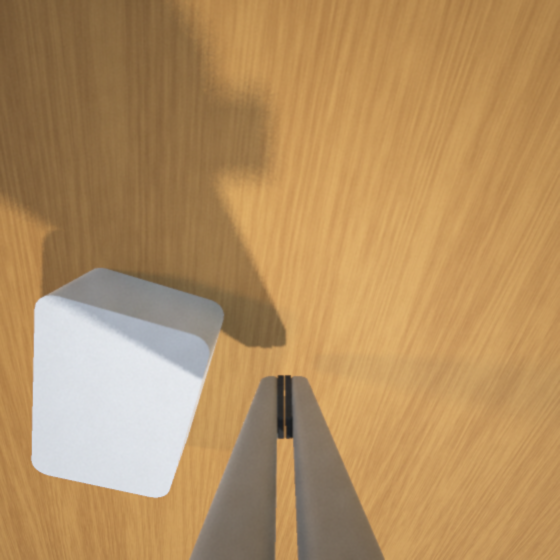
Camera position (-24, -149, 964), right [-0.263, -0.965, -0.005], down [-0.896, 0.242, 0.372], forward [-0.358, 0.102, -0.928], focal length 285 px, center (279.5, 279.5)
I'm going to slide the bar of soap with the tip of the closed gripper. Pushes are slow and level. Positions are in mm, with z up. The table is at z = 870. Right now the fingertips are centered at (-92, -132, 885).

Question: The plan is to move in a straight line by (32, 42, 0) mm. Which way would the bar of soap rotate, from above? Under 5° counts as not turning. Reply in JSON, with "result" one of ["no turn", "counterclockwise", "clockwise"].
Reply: {"result": "counterclockwise"}

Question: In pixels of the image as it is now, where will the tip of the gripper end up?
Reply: (134, 335)

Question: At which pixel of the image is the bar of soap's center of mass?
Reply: (129, 388)

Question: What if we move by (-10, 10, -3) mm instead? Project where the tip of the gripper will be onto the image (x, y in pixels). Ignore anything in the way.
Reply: (266, 403)
